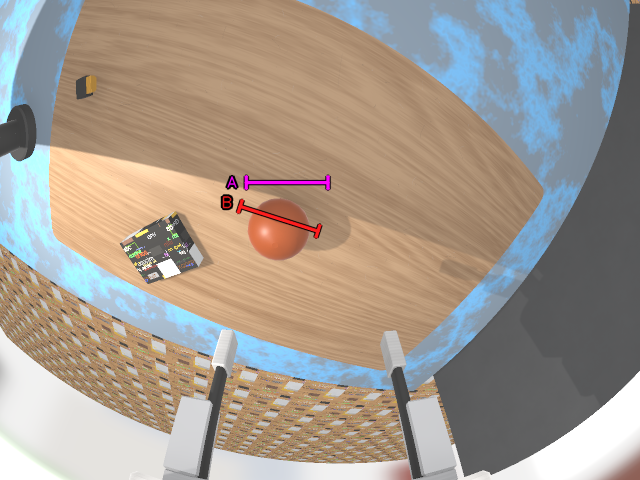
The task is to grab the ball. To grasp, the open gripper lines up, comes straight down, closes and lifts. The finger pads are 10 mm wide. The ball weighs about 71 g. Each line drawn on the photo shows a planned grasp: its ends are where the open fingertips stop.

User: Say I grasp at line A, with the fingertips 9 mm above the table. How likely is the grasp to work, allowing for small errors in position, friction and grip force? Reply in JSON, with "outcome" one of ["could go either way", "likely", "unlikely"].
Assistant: {"outcome": "unlikely"}
